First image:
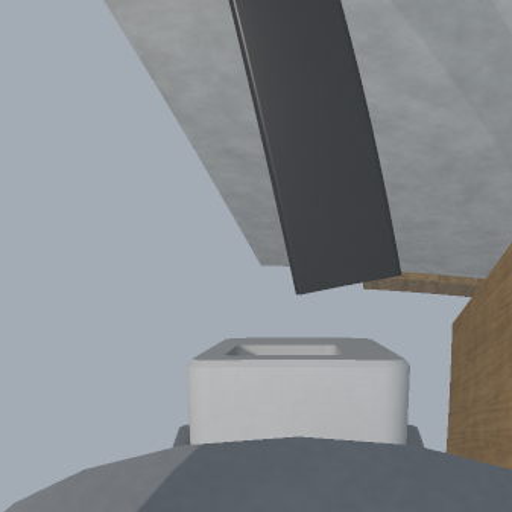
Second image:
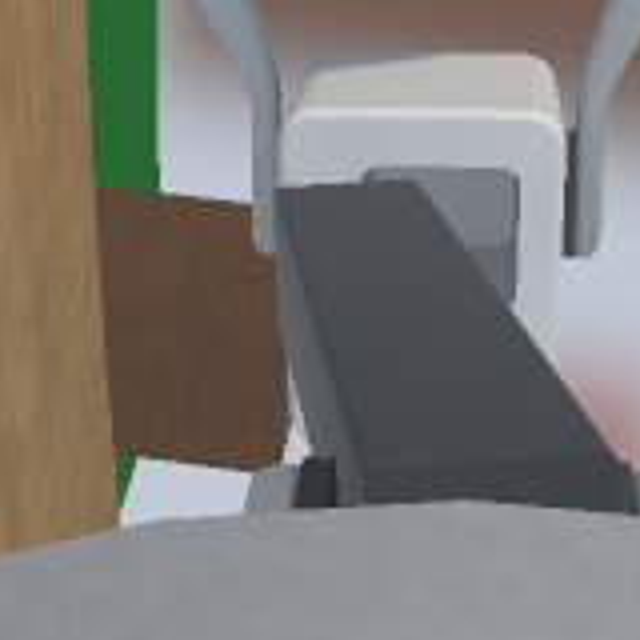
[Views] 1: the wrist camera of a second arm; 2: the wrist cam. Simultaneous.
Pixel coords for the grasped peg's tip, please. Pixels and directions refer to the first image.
[344, 280]
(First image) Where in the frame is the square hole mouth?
[284, 349]
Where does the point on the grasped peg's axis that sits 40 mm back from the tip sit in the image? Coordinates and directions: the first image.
[289, 35]
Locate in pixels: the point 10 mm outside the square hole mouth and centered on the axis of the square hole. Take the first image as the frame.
[284, 286]
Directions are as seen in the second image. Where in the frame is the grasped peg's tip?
[348, 253]
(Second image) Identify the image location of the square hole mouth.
[440, 240]
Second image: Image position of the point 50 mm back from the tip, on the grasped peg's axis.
[436, 450]
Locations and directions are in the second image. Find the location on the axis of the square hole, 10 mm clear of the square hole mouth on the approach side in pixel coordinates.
[437, 276]
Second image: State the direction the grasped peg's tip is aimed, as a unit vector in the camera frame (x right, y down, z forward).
[-0.22, -0.47, 0.85]
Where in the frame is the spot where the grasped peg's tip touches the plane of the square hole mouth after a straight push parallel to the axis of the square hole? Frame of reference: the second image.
[357, 215]
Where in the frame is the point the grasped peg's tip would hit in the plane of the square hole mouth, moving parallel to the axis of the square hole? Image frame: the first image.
[344, 351]
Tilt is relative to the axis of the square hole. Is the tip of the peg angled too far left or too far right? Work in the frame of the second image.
Too far left
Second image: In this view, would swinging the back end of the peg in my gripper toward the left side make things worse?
No
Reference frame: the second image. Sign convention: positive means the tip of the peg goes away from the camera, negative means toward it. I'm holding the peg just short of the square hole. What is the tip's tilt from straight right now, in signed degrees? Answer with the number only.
8
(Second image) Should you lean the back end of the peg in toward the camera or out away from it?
away
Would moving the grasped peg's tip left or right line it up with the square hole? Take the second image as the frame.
right
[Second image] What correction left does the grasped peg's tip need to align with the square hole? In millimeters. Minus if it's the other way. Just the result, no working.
-9.5
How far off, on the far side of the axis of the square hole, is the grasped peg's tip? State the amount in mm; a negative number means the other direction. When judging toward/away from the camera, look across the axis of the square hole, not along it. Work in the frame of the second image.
-1.6
